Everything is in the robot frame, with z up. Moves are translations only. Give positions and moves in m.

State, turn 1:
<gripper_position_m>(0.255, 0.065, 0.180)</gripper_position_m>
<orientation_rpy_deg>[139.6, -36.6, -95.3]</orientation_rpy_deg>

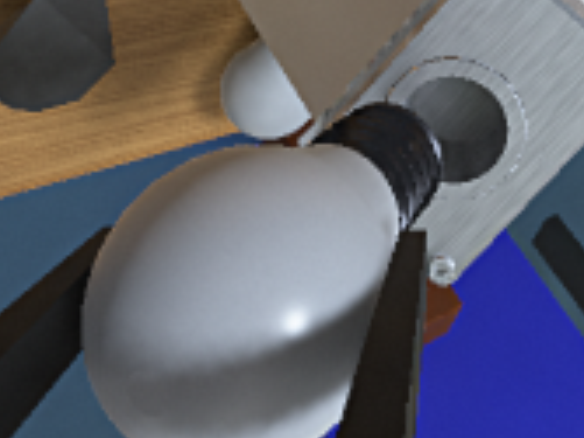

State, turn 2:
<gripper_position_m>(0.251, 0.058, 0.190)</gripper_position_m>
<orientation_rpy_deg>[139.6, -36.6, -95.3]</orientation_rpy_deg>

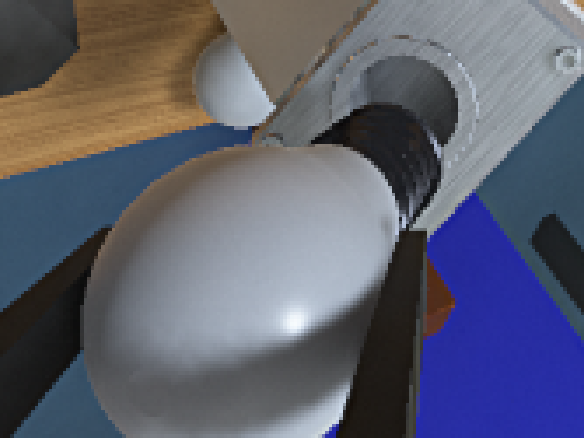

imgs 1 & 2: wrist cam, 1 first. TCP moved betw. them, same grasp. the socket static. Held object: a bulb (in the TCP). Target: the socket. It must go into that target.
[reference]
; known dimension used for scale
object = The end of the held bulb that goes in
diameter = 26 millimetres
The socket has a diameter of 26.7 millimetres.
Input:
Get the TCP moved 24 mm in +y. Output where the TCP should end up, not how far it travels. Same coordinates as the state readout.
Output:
(0.251, 0.082, 0.190)

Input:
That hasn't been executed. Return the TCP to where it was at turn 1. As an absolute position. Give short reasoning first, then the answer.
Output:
Now at (0.251, 0.058, 0.190)
Move by (0.004, 0.007, -0.010)
x: 0.251 + 0.004 = 0.255
y: 0.058 + 0.007 = 0.065
z: 0.190 - 0.010 = 0.180
Final answer: (0.255, 0.065, 0.180)
